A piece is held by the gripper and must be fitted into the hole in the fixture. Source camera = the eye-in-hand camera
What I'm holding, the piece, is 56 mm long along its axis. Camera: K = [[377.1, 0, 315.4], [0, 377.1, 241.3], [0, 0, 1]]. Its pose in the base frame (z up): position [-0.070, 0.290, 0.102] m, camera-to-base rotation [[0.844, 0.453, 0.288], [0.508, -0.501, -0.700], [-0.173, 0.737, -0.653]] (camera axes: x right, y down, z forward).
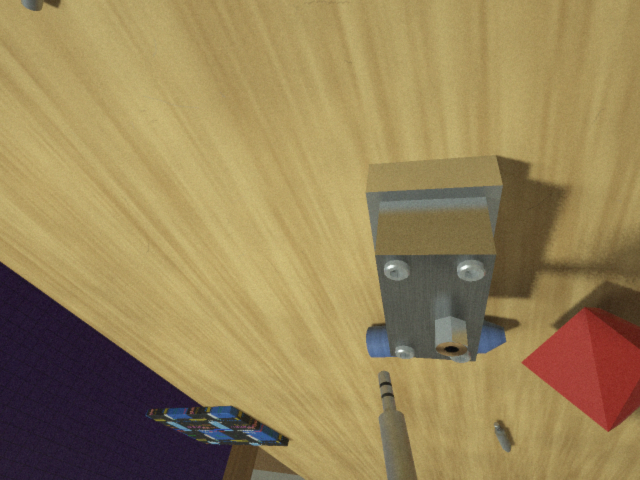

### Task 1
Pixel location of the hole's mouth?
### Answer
(451, 349)

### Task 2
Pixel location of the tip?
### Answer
(383, 373)

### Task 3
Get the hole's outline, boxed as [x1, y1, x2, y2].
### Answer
[444, 345, 458, 352]

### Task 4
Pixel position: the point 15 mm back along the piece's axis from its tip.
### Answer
(392, 421)

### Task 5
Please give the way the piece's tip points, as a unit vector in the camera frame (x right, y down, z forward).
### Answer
[0.00, -0.55, 0.84]

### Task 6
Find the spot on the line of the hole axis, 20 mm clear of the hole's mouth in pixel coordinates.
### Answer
(456, 417)

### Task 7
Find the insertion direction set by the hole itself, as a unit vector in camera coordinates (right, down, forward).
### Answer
[0.17, -0.74, 0.65]

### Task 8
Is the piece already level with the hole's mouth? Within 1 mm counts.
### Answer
No

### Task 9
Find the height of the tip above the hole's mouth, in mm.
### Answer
10.7

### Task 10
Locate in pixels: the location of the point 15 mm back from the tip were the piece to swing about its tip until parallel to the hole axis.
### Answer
(380, 427)

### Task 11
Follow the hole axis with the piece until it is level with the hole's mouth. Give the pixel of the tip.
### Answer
(385, 340)

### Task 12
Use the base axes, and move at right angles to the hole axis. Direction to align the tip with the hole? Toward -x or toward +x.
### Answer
+x

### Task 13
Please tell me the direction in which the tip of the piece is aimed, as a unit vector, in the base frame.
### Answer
[-0.01, -0.31, -0.95]

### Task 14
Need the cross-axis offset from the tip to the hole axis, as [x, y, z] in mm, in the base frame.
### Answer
[16.6, 11.1, 0.0]

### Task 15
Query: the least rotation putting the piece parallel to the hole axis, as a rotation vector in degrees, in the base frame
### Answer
[18, 0, 0]

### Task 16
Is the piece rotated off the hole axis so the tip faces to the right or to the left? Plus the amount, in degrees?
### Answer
12.5° left

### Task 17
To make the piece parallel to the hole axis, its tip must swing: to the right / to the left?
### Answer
Right

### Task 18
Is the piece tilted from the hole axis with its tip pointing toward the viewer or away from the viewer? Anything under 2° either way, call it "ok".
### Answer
Away

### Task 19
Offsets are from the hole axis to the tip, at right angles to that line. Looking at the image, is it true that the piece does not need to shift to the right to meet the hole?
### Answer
No

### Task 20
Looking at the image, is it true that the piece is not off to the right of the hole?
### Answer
Yes
